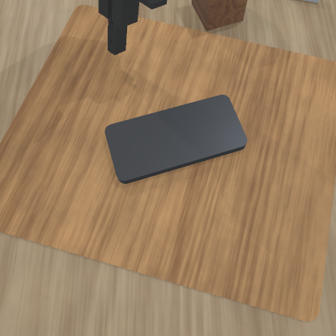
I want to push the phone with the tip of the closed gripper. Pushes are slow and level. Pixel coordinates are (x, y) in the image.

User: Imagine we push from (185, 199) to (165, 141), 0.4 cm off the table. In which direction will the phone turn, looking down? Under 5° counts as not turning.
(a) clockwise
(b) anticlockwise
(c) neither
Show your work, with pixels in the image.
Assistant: In the image, it goes mostly up.
The center of mass is at (176, 137).
The push's line passes left of the center of mass.
Pushing up, left of the center of mass, turns it clockwise.
Answer: a
